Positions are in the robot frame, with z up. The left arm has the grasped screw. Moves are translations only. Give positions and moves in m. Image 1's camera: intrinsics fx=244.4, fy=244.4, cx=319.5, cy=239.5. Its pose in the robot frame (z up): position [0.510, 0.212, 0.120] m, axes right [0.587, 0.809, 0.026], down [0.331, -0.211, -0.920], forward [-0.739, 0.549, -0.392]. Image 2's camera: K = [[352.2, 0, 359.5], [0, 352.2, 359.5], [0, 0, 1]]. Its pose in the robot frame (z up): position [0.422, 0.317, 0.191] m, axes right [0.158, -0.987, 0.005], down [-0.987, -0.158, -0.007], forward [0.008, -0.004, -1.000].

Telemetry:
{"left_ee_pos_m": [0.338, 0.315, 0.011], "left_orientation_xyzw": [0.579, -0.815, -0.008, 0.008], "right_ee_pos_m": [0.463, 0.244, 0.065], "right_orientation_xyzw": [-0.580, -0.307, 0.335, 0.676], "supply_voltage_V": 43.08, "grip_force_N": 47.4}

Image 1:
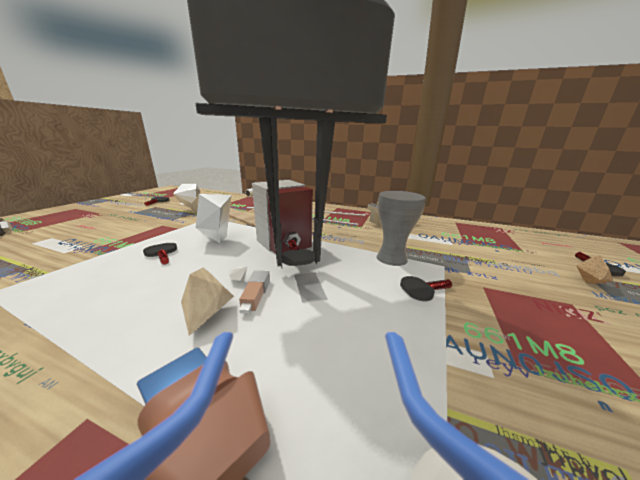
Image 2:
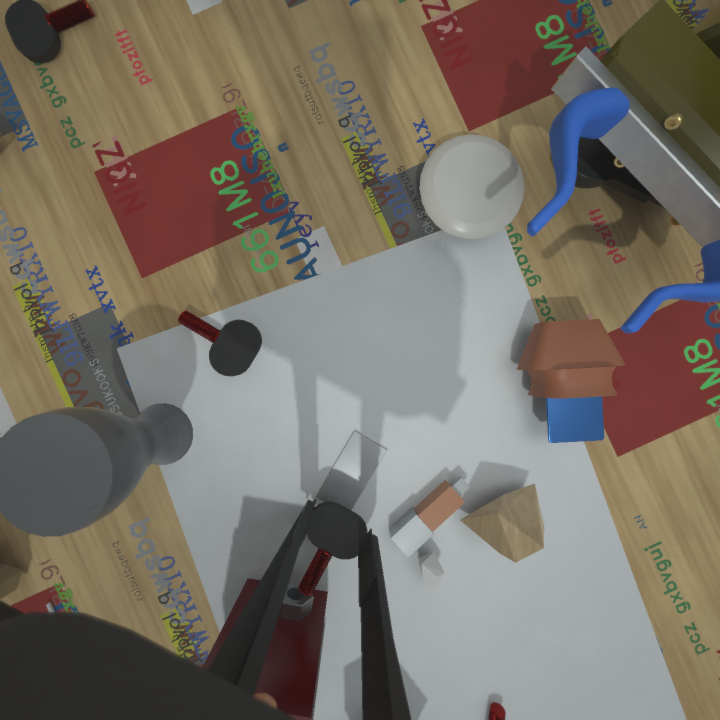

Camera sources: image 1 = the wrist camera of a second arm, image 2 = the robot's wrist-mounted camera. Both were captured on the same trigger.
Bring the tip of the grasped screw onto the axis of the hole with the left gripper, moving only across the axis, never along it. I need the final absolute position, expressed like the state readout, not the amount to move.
[0.338, 0.319, 0.011]
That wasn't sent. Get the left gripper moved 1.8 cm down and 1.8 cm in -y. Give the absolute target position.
[0.338, 0.297, -0.007]
